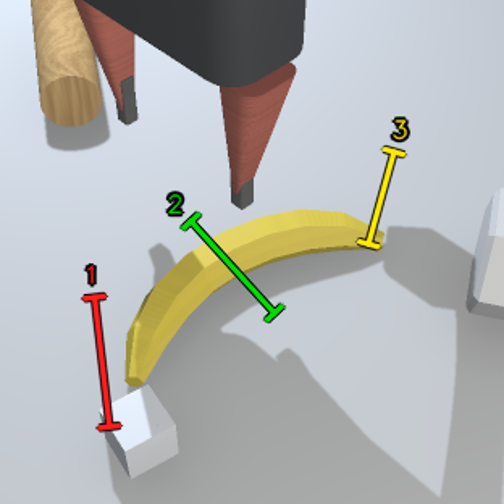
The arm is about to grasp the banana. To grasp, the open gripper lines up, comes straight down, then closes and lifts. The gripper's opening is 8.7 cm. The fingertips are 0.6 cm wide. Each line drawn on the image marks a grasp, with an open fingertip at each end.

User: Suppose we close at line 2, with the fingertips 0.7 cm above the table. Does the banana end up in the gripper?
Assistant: Yes.
